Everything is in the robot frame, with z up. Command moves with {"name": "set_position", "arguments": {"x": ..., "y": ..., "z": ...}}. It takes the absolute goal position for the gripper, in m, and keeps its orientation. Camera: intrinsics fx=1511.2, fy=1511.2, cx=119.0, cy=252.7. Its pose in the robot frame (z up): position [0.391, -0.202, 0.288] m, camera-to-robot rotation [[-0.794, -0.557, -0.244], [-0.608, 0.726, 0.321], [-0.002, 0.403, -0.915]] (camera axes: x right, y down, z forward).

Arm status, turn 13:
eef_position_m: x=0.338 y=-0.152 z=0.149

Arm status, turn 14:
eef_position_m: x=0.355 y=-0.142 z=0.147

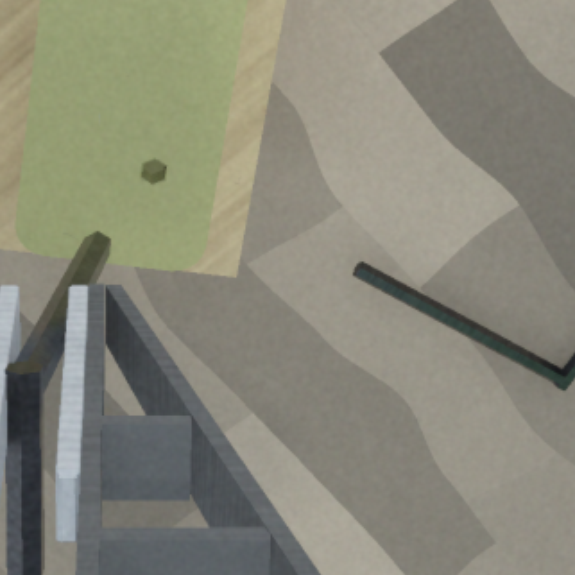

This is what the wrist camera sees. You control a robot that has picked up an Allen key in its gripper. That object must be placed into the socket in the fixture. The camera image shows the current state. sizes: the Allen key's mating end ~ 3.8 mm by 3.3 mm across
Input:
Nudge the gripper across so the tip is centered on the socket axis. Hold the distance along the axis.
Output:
{"name": "set_position", "arguments": {"x": 0.345, "y": -0.141, "z": 0.147}}
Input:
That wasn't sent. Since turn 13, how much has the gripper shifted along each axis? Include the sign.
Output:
x=0.017 y=0.010 z=-0.002
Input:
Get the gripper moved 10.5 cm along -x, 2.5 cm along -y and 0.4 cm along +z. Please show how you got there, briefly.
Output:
Now at x=0.355 y=-0.142 z=0.147
Move by x=-0.105 y=-0.025 z=0.004
x: 0.355 - 0.105 = 0.250
y: -0.142 - 0.025 = -0.167
z: 0.147 + 0.004 = 0.151
Answer: {"name": "set_position", "arguments": {"x": 0.250, "y": -0.167, "z": 0.151}}
